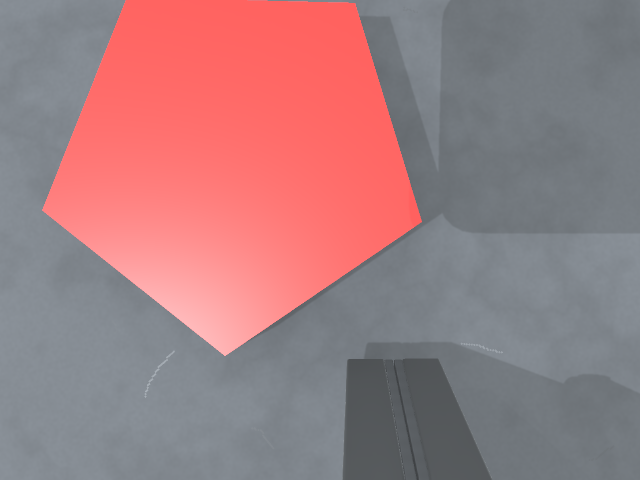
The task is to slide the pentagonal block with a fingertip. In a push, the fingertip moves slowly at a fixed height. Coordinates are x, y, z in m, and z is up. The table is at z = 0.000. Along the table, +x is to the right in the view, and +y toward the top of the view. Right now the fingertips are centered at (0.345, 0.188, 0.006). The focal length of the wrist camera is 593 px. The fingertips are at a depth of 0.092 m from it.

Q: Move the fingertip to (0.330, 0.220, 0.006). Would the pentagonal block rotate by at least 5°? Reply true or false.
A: true

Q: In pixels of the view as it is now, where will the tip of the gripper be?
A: (295, 184)

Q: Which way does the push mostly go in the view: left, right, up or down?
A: up

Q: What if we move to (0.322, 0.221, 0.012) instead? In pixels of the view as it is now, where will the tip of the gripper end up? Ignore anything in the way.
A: (238, 175)

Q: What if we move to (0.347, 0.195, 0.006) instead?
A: (405, 346)
